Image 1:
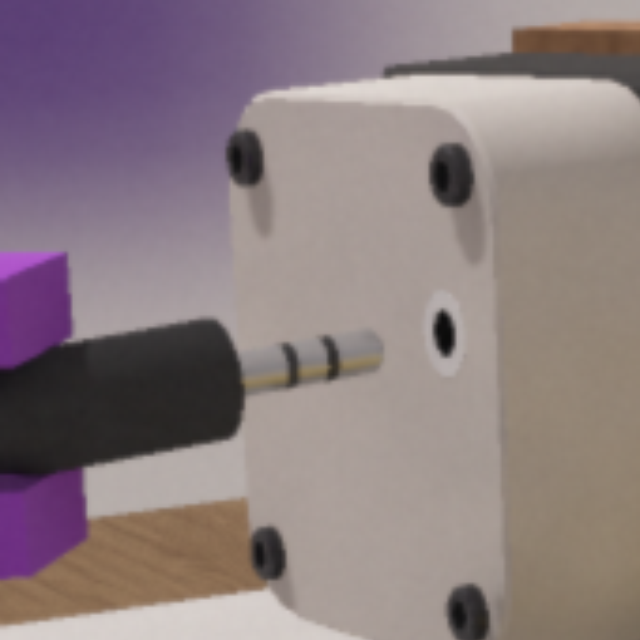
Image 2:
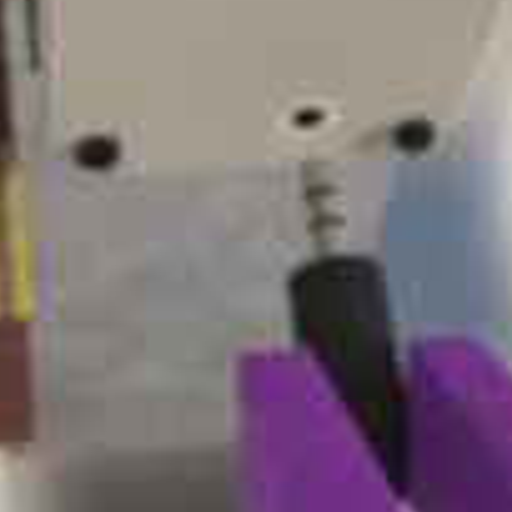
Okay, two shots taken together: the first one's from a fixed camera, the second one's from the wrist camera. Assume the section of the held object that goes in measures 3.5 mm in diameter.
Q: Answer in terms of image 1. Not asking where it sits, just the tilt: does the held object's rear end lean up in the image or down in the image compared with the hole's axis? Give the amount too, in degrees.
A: 2 degrees down

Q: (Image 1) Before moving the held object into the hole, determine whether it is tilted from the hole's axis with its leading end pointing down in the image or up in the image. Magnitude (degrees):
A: 2 degrees up

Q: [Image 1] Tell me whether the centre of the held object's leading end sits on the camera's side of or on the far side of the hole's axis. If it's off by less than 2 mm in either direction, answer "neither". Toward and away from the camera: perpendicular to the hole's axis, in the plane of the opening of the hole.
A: neither
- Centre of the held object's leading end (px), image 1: (376, 349)
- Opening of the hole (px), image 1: (444, 333)
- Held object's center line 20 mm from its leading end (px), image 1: (147, 392)
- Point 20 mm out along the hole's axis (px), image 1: (218, 364)
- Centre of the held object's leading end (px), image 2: (313, 162)
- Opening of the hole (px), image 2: (307, 117)
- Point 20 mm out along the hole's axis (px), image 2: (345, 280)
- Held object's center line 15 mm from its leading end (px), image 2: (336, 288)
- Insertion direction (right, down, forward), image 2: [-0.10, -0.89, 0.45]
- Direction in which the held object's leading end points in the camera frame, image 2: [-0.06, -0.89, 0.46]
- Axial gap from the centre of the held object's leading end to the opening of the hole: 6.0 mm
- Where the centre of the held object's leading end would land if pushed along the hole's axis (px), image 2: (303, 116)
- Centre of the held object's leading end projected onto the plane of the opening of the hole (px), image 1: (443, 340)

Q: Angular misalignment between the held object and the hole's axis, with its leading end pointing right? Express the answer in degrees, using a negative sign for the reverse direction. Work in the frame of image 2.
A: 2
